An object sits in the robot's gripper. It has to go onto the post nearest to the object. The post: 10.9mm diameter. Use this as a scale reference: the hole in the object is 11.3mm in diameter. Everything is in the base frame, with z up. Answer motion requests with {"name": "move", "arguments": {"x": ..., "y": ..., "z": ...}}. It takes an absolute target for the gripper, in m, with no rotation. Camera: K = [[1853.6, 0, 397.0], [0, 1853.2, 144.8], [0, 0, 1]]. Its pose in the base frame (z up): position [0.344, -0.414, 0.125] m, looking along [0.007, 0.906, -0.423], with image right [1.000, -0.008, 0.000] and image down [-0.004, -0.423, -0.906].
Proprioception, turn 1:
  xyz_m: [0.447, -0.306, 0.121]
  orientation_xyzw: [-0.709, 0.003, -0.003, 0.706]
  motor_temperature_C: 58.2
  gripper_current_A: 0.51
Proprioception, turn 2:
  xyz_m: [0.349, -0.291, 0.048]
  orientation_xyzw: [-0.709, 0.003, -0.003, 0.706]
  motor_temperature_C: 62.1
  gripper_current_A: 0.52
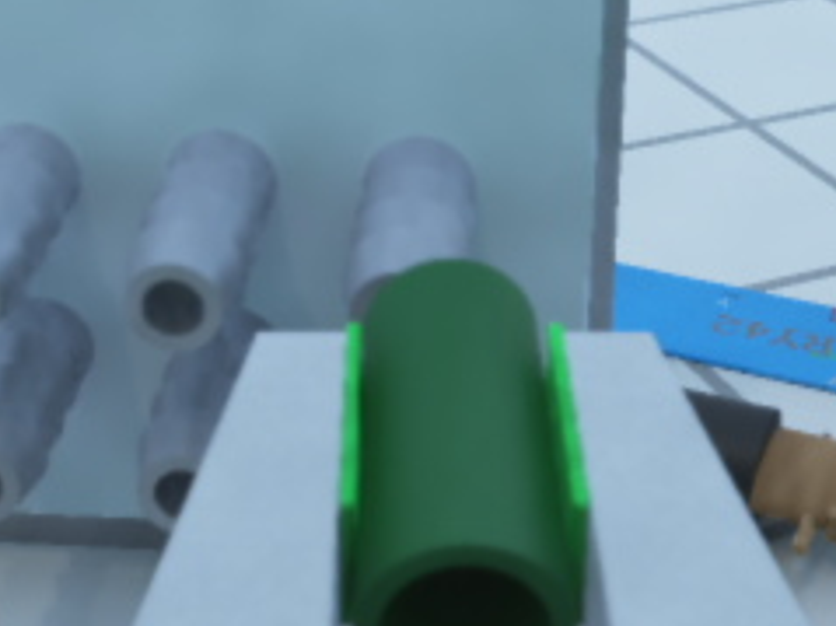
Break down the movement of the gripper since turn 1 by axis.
[-0.098, 0.015, -0.073]

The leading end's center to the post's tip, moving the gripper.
{"name": "move", "arguments": {"x": 0.345, "y": -0.288, "z": 0.048}}
